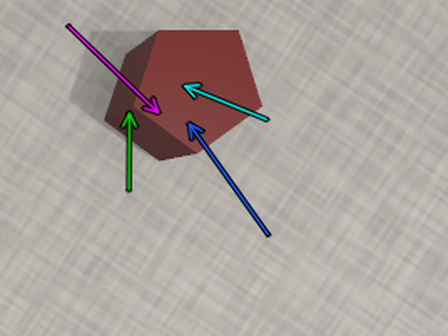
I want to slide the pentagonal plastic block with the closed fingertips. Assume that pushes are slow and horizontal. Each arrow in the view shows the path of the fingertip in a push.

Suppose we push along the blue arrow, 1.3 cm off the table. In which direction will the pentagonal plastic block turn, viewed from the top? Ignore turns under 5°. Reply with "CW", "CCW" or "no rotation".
no rotation
